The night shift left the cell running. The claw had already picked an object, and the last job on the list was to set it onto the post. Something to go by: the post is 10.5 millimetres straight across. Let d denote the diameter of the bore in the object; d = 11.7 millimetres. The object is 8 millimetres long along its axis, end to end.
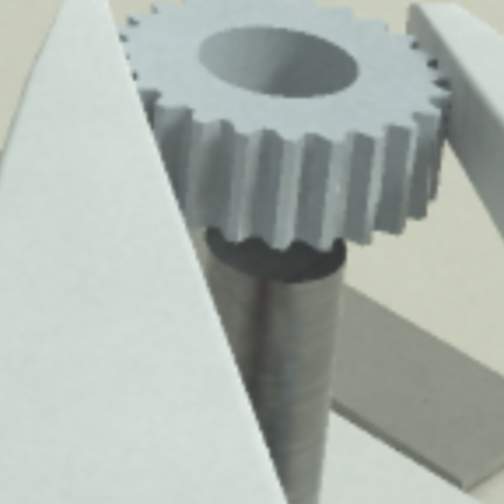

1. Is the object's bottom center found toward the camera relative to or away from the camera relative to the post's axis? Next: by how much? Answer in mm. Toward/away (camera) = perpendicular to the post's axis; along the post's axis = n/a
away, 2 mm
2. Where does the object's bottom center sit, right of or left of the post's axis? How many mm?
left, 1 mm
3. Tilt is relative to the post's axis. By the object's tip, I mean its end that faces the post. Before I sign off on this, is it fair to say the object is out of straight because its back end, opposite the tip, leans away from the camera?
Yes
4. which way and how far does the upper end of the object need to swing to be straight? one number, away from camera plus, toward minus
-2°
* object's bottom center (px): (266, 162)
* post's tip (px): (275, 242)
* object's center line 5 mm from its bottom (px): (273, 103)
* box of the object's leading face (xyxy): [119, 94, 419, 240]
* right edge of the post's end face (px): (347, 252)
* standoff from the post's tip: 5 mm
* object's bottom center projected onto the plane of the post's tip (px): (260, 224)
